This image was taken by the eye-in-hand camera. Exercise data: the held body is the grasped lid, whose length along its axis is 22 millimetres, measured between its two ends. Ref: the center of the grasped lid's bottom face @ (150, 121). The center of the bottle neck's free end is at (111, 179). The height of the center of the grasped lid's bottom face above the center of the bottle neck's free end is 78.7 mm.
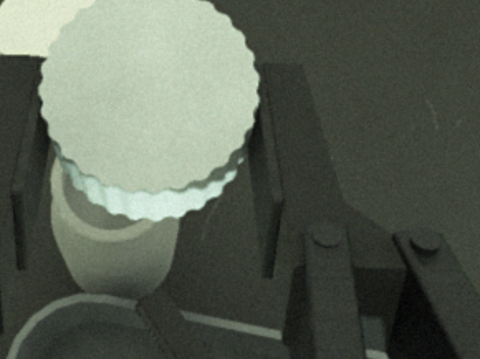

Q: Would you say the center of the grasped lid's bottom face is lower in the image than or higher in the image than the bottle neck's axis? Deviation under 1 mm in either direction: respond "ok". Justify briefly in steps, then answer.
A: Bottom at (150, 121), bottle neck at (111, 179)
Gap along the axis ≈ 78.7 mm
Pushed straight on, it lands at (147, 205)
Its miss has a component of 26.2 px toward the bottom of the picture
Scale that way ≈ 3.41 px/mm
Offset = 26.2 / 3.41 = 7.7 mm
So: lower

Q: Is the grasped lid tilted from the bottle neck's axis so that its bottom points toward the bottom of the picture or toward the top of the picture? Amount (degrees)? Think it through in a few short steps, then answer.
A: Bottom at (150, 121)
20 mm back along its center line: (148, 87)
If it were straight, that would be at (151, 88)
The difference has a component of 1.7 px toward the top of the picture
At about 4.97 px/mm, that's 1.7 / 4.97 = 0.3 mm
Its tail end leans asin(0.3 / 20) = 1° that way, so its bottom points toward the bottom of the picture
So: 1 degree down

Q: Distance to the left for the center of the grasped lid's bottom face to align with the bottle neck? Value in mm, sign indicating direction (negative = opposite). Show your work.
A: Bottom at (150, 121), bottle neck at (111, 179)
Gap along the axis ≈ 78.7 mm
Pushed straight on, it lands at (147, 205)
Its miss has a component of 36.2 px to the right
Scale that way ≈ 3.42 px/mm
Offset = 36.2 / 3.42 = 10.6 mm
So: 10.6

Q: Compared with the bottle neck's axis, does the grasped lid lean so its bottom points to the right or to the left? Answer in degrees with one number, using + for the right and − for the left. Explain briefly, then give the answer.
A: Bottom at (150, 121)
20 mm back along its center line: (148, 87)
If it were straight, that would be at (151, 88)
The difference has a component of 2.9 px to the left
At about 5.26 px/mm, that's 2.9 / 5.26 = 0.6 mm
Its tail end leans asin(0.6 / 20) = 2° that way, so its bottom points to the right
So: 2

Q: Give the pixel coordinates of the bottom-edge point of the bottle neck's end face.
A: (110, 238)

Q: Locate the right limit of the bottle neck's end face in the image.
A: (170, 179)

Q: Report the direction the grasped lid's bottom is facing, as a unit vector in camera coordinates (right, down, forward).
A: [0.03, 0.45, 0.89]

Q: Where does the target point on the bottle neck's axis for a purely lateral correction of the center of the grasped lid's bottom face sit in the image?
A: (101, 86)
